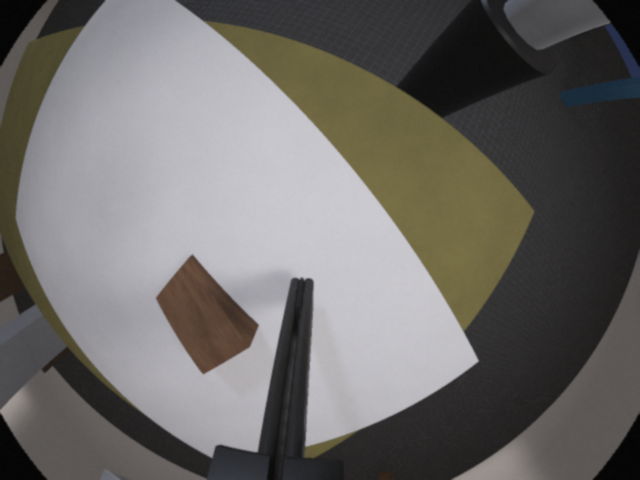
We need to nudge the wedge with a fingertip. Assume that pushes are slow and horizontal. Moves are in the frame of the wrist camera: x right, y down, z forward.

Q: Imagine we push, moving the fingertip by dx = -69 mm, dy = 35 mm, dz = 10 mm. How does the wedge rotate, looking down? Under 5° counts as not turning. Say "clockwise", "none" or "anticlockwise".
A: clockwise

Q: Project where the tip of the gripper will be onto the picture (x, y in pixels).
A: (208, 332)

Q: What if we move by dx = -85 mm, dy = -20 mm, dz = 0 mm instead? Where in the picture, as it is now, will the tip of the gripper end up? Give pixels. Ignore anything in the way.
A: (176, 255)

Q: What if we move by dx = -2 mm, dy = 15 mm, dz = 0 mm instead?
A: (299, 316)

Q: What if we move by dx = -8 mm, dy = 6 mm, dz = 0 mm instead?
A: (288, 302)

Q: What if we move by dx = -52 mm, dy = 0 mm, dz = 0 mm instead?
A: (220, 289)
